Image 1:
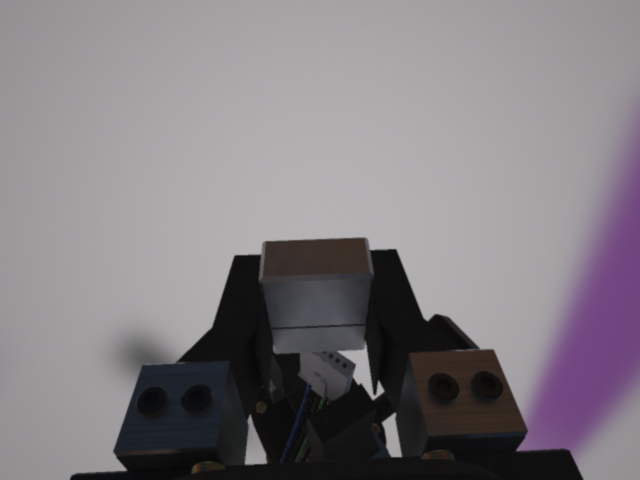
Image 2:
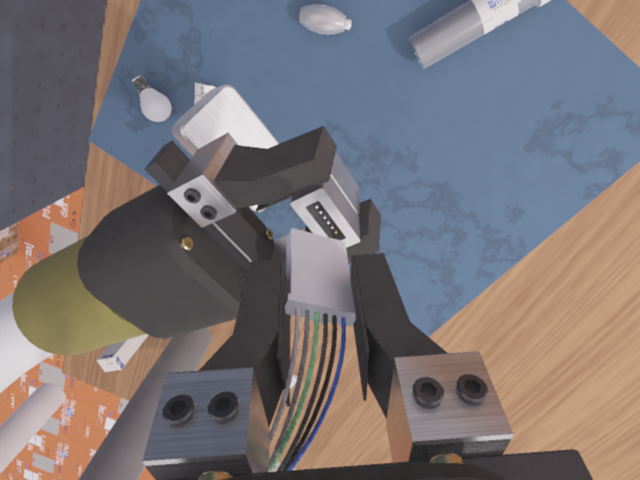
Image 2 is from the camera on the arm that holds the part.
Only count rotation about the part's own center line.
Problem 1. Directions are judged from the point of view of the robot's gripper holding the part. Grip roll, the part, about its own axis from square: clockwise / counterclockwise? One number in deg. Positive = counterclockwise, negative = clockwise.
-23
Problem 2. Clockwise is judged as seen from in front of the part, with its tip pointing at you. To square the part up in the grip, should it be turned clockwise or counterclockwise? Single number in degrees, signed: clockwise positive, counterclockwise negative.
+23
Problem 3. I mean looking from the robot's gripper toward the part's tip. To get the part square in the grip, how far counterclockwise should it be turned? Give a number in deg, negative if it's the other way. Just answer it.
+23
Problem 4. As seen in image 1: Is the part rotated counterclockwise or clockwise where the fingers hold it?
counterclockwise
